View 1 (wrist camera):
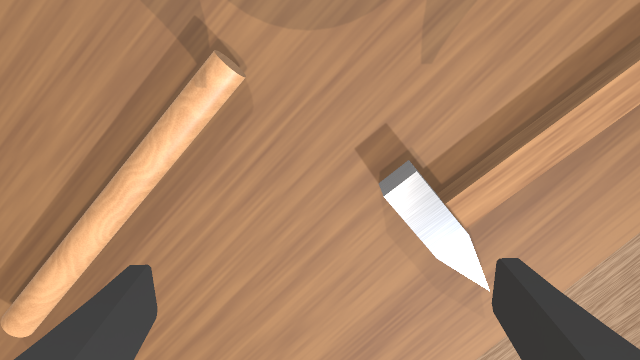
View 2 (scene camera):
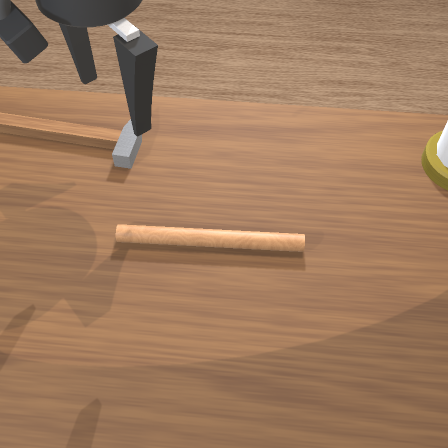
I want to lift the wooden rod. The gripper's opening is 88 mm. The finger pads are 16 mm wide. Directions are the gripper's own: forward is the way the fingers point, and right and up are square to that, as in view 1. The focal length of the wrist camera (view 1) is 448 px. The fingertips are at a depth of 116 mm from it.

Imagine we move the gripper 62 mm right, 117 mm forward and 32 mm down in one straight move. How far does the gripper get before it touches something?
All the way
